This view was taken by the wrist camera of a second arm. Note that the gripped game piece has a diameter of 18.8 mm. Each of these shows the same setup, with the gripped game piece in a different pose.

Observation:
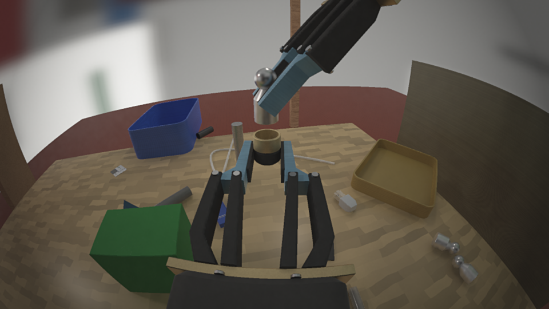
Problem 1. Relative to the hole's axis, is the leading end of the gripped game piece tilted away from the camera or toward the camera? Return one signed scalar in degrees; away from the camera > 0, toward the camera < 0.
0.0
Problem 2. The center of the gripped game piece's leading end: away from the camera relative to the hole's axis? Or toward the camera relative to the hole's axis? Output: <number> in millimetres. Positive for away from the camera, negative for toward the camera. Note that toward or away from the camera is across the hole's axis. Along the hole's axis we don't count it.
0.0
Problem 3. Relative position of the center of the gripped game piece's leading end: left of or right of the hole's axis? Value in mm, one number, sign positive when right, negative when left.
0.0
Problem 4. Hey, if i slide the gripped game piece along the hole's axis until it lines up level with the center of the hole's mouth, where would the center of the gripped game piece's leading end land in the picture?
[266, 134]
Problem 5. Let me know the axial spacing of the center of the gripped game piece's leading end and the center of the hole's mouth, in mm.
11.9 mm

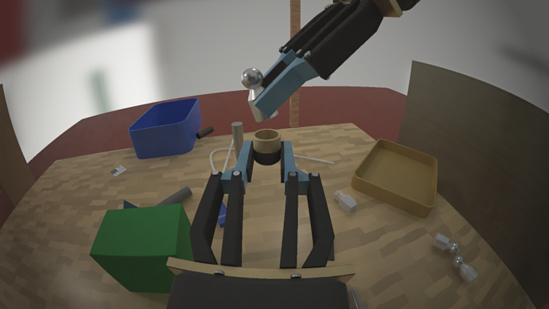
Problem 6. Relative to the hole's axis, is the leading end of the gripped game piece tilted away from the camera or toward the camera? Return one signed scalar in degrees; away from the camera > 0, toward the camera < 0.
-8.5
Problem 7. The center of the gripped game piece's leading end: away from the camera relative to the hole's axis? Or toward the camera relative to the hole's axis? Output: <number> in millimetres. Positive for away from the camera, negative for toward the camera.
2.0
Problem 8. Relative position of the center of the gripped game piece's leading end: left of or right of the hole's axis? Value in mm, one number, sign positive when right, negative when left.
0.6
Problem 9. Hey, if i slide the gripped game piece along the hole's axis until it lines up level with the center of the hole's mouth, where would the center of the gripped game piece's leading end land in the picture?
[267, 133]
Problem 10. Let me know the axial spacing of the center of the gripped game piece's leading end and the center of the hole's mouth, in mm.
13.5 mm

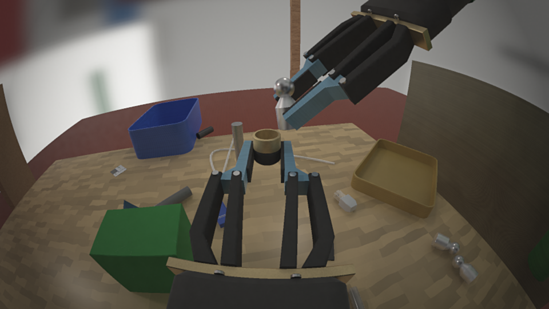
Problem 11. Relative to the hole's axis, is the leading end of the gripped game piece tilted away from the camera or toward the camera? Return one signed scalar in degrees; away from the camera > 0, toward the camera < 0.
-11.4
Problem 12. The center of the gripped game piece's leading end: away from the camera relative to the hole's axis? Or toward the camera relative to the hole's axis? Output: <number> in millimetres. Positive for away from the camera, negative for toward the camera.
5.1
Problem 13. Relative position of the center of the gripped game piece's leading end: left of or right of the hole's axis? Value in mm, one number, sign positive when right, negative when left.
18.7
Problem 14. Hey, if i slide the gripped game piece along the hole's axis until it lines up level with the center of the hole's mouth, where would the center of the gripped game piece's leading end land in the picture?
[289, 131]
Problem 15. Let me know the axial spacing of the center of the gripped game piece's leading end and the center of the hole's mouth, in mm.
3.8 mm

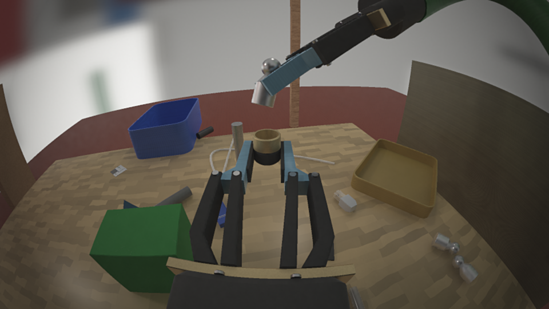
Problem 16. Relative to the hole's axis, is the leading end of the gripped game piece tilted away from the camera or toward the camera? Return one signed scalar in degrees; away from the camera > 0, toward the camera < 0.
-16.3
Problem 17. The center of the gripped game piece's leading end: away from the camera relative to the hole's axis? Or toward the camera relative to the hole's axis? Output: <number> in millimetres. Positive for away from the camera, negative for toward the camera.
14.5
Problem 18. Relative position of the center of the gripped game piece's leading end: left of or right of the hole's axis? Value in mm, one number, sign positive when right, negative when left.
-3.2
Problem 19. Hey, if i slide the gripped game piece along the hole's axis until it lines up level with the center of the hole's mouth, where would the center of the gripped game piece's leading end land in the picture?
[262, 127]
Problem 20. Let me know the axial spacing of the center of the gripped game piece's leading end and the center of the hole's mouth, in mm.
20.1 mm

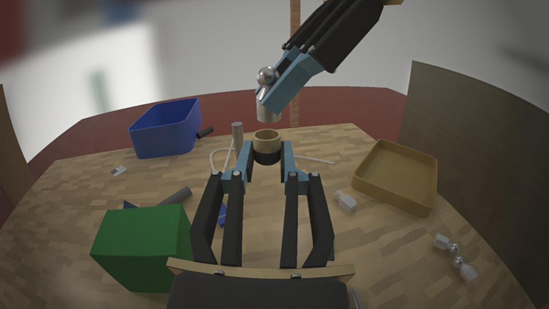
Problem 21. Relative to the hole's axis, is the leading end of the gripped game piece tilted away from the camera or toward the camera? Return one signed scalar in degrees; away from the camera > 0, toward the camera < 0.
2.2
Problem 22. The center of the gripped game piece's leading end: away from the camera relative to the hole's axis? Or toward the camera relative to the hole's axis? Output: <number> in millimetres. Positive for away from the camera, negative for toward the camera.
1.9
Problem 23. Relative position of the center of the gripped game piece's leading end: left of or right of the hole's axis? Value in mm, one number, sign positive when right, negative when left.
2.0
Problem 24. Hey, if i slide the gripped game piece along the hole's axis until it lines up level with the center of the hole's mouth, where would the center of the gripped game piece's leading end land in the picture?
[269, 133]
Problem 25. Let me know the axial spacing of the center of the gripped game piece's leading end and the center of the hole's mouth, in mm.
12.8 mm

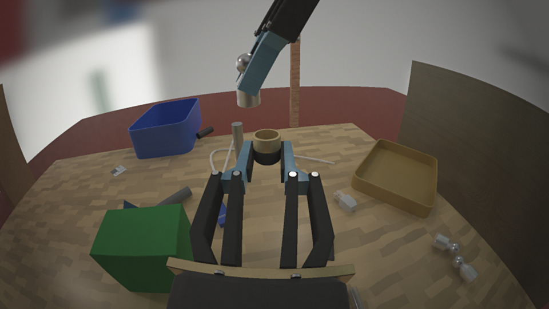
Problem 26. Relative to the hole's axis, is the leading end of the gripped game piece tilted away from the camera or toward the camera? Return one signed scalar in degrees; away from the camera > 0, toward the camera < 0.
4.5
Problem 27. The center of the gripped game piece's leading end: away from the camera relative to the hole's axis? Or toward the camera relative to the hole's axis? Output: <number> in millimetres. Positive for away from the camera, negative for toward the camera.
10.7
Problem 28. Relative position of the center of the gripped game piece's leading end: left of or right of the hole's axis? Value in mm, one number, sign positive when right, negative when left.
-13.4
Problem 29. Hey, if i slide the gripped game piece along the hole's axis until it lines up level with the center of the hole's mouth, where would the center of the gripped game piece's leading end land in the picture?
[250, 129]
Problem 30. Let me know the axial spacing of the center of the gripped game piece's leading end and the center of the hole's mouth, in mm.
23.0 mm

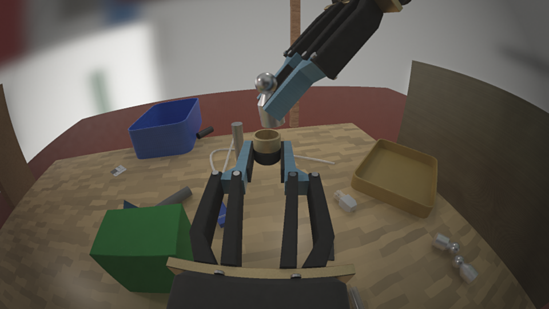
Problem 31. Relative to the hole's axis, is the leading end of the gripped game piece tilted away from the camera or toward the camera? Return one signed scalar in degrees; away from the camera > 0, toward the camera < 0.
-1.9
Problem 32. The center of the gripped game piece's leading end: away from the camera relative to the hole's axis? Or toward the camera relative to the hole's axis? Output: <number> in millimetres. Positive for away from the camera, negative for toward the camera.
1.5
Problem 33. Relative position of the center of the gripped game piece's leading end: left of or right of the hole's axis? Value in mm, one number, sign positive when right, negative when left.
5.5
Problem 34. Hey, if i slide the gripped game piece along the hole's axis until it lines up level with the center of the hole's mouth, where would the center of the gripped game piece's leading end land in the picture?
[273, 133]
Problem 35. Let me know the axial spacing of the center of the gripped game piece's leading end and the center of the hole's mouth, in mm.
8.5 mm

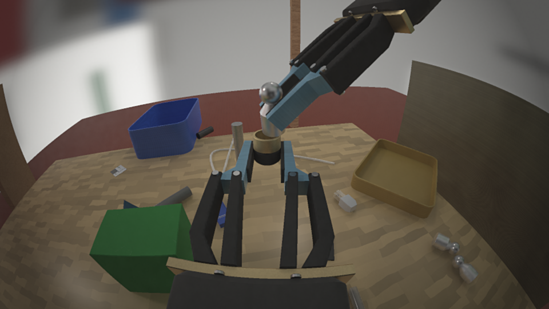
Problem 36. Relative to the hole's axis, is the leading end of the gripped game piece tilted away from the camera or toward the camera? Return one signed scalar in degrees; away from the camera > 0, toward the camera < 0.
12.2
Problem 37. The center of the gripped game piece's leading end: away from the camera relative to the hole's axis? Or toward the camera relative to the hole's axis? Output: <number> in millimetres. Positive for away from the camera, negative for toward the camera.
0.8
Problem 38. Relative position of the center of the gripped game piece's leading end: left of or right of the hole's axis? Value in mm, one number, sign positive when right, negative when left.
5.8
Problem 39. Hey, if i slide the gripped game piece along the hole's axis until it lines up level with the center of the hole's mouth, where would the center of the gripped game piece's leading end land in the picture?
[274, 133]
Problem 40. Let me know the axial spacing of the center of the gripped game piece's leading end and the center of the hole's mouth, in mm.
3.1 mm
